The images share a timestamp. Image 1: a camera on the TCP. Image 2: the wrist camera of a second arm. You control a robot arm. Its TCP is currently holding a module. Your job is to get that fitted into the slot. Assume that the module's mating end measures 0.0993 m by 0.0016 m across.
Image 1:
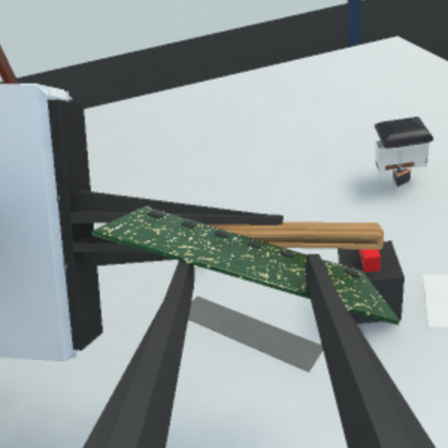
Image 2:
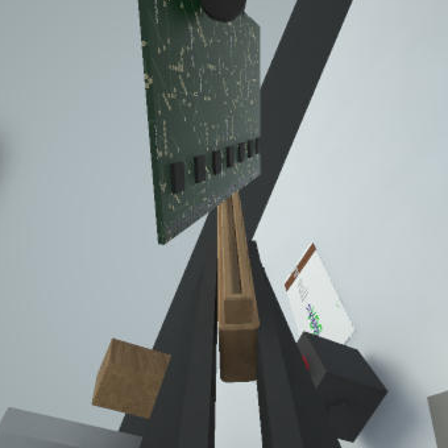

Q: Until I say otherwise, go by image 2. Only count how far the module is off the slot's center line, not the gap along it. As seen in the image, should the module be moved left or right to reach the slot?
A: Right
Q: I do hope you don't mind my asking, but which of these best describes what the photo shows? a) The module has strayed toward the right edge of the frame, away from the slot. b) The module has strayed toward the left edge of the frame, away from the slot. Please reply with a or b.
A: b
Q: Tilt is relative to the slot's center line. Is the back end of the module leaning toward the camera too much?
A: No
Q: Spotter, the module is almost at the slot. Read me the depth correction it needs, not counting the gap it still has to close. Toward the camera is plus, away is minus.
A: -2.7 mm
